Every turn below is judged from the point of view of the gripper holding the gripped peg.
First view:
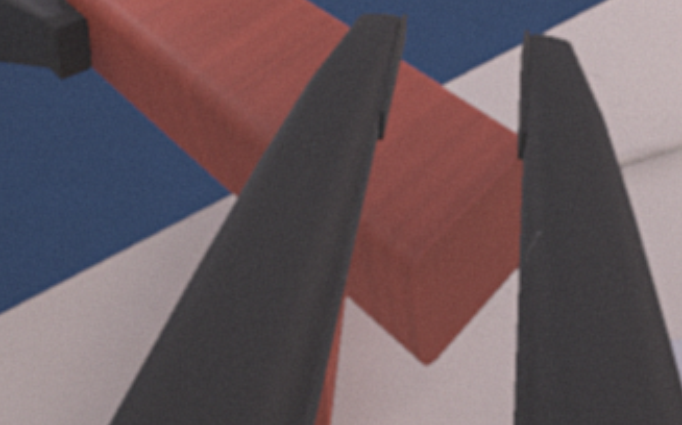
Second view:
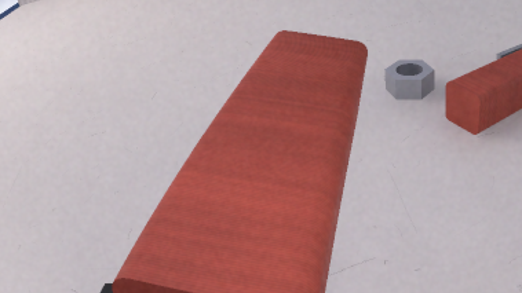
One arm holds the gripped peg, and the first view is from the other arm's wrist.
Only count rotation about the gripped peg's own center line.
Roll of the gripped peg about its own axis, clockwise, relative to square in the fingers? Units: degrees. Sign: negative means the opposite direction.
13
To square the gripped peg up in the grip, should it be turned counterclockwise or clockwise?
Counterclockwise
